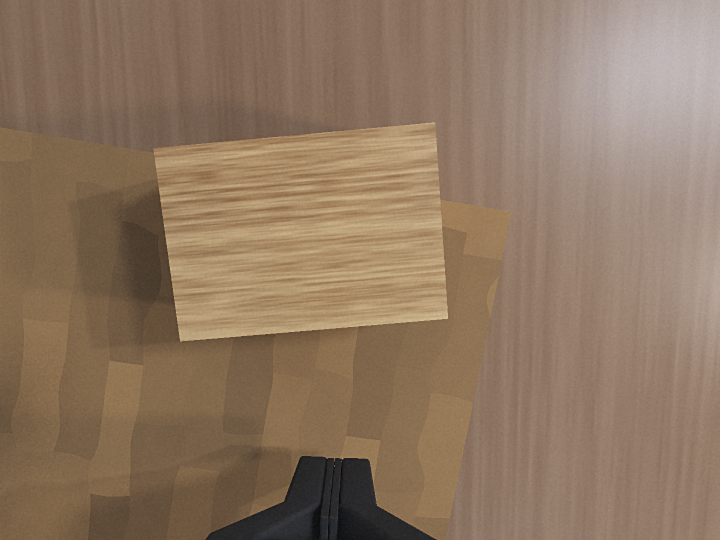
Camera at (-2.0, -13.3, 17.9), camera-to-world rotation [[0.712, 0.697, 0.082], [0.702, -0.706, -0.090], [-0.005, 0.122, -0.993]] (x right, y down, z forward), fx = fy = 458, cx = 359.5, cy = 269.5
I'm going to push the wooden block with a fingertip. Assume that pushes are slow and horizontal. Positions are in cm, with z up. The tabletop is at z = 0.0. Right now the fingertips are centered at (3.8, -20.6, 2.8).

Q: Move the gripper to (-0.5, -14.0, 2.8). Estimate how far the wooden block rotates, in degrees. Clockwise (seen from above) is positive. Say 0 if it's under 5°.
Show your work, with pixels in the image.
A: The push goes from (334, 478) to (378, 260).
In the image, it goes mostly up.
The center of mass is at (312, 232).
The push's line passes right of the center of mass.
Pushing up, right of the center of mass, turns it counterclockwise.
Answer: -16

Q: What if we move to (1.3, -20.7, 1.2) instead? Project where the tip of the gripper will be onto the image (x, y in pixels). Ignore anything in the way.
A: (288, 412)

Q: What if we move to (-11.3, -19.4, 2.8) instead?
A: (24, 147)

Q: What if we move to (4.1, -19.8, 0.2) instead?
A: (356, 433)

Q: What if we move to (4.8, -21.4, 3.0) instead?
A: (337, 514)
